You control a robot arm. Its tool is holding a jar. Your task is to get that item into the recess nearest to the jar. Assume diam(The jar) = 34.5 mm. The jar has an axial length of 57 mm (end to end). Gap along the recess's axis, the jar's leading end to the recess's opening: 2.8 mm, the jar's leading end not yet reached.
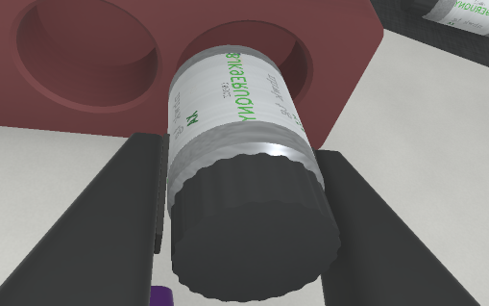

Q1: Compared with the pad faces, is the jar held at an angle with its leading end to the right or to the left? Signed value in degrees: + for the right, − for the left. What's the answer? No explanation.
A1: -2

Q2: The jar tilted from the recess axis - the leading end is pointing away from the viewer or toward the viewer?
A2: Away

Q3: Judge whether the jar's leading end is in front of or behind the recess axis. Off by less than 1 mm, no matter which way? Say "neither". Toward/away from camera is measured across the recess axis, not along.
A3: Behind

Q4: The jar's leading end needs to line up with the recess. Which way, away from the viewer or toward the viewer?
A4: Toward
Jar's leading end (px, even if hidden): (226, 94)
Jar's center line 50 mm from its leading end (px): (251, 230)
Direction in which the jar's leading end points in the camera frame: [-0.10, -0.64, 0.77]
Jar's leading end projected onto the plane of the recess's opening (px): (226, 88)
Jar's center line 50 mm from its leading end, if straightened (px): (235, 251)
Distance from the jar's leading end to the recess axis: 6 mm
